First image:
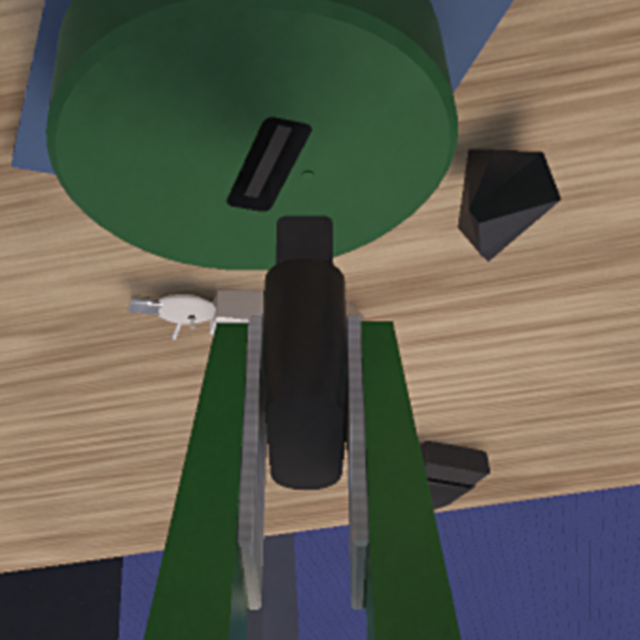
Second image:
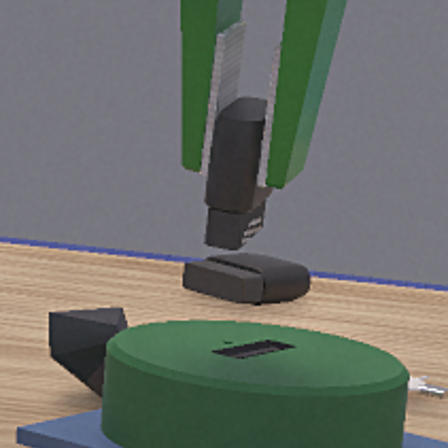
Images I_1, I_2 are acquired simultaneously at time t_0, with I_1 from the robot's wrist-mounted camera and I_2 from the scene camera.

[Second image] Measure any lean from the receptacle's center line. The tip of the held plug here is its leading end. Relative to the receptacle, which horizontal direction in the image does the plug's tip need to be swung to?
Right
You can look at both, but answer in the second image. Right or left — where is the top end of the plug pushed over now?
It is pushed over to the right.
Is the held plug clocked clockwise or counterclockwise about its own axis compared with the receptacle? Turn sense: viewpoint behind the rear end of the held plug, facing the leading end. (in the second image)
Counterclockwise
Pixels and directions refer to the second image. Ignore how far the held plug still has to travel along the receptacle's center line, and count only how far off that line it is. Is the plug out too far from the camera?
No
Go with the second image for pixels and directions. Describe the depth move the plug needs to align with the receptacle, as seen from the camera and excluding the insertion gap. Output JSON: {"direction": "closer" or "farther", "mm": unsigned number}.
{"direction": "farther", "mm": 5.9}
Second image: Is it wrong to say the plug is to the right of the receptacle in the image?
Yes
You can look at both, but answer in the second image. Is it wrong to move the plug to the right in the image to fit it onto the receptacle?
No
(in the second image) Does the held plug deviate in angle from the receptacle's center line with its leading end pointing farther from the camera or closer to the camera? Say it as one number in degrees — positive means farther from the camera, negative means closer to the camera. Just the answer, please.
6
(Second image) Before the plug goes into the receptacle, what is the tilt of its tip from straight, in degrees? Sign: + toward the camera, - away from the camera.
-6°
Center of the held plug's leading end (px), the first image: [306, 268]
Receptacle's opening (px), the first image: [267, 166]
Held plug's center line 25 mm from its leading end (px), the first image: [305, 430]
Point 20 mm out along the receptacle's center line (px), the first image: [272, 272]
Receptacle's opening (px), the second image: [254, 349]
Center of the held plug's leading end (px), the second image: [233, 236]
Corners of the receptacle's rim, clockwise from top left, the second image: [208, 351], [268, 339], [298, 346], [239, 359]
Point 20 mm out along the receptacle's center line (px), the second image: [262, 256]
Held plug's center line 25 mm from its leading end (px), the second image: [248, 118]
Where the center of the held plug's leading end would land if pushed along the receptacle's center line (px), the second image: [223, 352]
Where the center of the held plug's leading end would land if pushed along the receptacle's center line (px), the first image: [296, 134]
